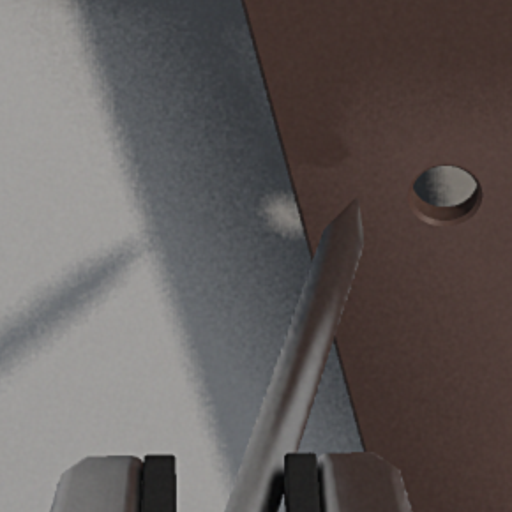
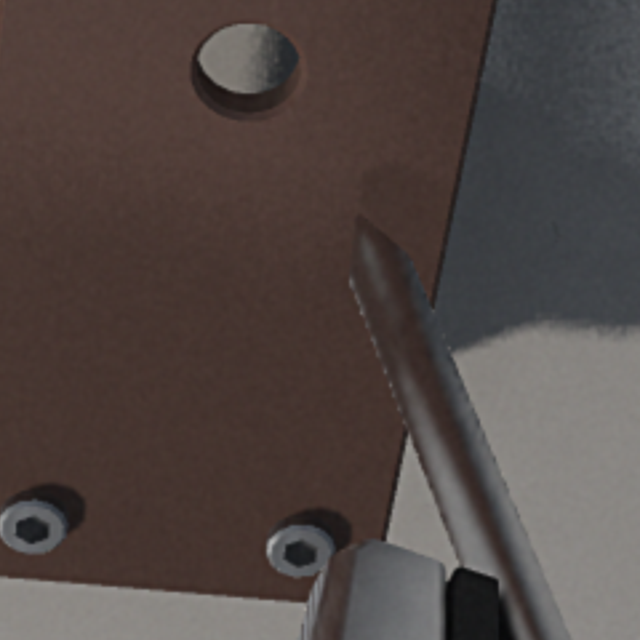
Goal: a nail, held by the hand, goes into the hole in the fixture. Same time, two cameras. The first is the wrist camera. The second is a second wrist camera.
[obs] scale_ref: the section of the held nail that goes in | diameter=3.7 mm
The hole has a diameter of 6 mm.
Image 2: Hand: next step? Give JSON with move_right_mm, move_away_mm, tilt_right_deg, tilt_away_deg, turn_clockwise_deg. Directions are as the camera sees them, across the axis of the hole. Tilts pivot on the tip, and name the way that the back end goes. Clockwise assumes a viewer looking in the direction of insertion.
{"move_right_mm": -6.0, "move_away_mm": -6.2, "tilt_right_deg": -11, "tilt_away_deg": -1, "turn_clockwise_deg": 0}
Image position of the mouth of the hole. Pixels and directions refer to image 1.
(444, 195)
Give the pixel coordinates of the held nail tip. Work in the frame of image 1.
(356, 201)
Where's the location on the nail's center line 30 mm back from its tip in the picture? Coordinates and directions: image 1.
(275, 441)
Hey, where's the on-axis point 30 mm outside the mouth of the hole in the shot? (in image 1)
(453, 415)
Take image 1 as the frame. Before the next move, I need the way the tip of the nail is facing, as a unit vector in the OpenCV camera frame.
[0.24, -0.58, 0.77]
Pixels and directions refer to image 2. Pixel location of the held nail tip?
(359, 218)
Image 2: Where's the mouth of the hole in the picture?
(249, 71)
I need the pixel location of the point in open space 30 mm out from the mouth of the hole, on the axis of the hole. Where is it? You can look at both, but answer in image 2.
(250, 385)
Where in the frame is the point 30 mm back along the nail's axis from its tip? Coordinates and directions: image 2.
(496, 558)
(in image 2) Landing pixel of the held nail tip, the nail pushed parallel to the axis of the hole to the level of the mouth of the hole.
(355, 160)
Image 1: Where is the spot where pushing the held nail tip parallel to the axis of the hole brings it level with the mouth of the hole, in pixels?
(357, 161)
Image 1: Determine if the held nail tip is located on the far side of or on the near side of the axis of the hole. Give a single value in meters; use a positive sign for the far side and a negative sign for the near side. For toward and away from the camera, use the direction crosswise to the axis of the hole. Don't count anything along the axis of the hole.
-0.0037
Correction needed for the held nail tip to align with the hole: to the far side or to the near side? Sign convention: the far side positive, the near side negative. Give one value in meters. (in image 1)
0.0037
